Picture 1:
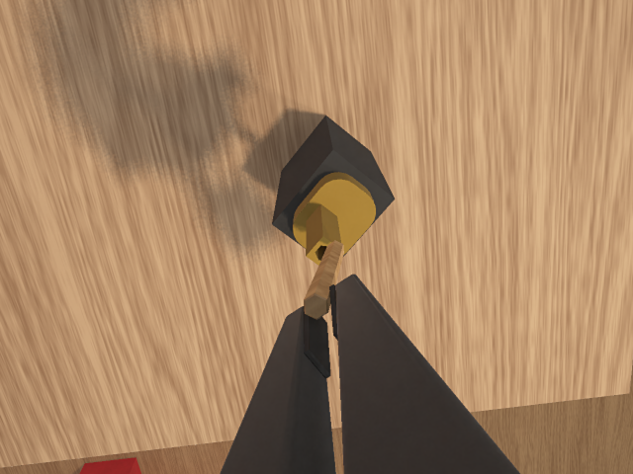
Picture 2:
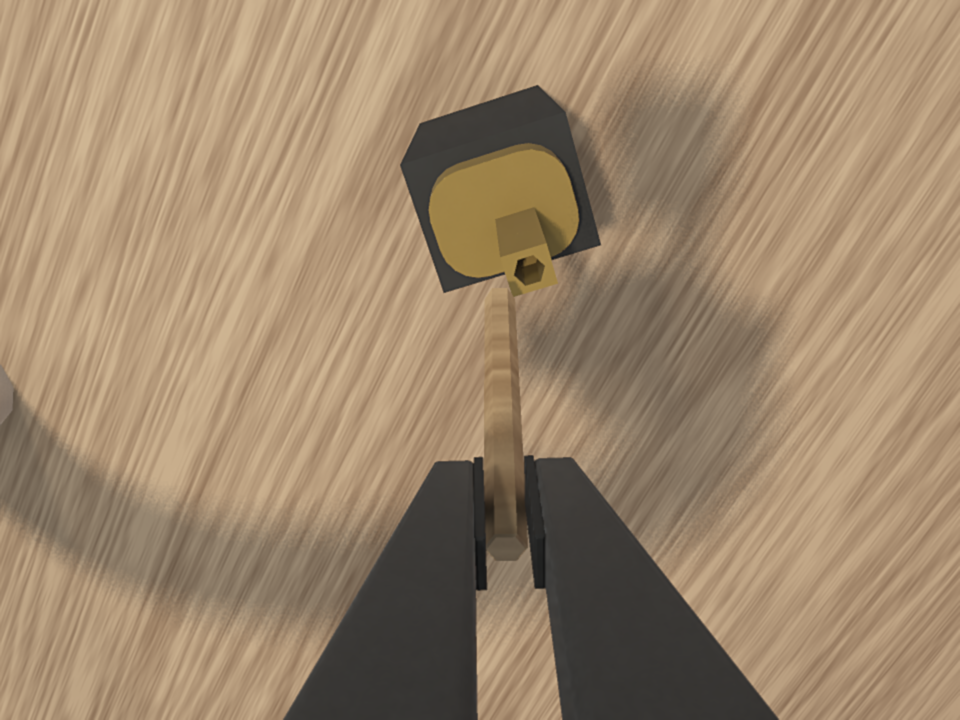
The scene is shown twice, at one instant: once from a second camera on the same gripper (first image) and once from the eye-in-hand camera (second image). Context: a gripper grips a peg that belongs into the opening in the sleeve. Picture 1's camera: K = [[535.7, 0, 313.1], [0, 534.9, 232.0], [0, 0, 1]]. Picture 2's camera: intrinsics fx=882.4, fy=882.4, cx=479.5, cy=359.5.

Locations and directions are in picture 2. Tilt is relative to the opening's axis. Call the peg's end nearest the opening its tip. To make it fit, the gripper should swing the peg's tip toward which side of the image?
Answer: Left

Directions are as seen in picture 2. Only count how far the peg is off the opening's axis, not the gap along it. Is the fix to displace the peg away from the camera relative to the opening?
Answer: No

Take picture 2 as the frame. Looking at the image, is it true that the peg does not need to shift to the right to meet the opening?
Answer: No

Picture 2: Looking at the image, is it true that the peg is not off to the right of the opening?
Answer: Yes

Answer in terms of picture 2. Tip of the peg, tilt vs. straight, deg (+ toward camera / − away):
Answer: 13°

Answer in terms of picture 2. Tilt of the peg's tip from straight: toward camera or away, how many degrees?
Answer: Toward, 13°

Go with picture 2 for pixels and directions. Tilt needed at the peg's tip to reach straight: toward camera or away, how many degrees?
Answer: Away, 13°

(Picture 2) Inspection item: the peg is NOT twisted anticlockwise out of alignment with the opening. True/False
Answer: True

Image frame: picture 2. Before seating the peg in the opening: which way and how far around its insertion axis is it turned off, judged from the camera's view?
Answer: clockwise 16°
